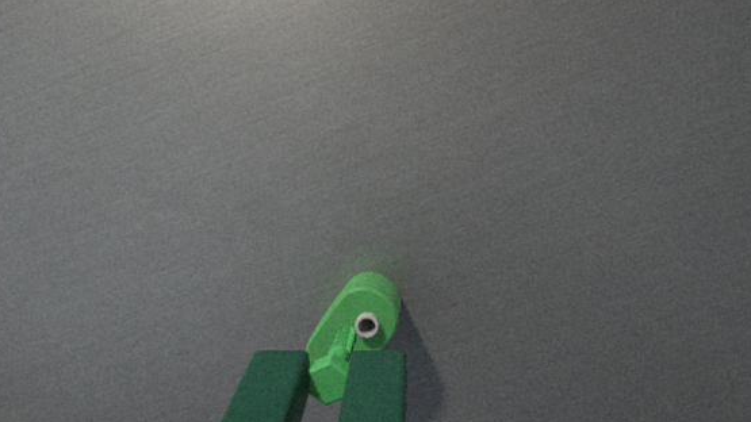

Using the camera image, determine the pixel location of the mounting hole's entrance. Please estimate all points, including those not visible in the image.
(366, 326)
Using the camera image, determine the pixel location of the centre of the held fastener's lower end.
(347, 334)
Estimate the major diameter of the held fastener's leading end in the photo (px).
20
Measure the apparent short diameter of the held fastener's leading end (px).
19
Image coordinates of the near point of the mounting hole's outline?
(369, 318)
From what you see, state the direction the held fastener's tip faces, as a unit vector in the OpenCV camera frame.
[0.00, -0.14, 0.99]
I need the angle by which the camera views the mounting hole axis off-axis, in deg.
18
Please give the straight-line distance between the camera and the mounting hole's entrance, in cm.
21.0 cm
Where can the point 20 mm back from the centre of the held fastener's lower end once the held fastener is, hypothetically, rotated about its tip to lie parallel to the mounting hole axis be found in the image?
(337, 360)
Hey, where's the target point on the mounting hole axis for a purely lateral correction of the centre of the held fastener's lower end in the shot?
(353, 372)
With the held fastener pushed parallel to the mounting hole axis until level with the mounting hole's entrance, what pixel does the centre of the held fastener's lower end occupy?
(362, 297)
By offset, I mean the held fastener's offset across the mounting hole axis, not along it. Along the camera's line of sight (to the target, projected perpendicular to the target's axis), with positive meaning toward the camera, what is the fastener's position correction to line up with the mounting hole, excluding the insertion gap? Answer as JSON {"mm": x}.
{"mm": -10.1}
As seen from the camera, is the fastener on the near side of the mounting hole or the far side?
near
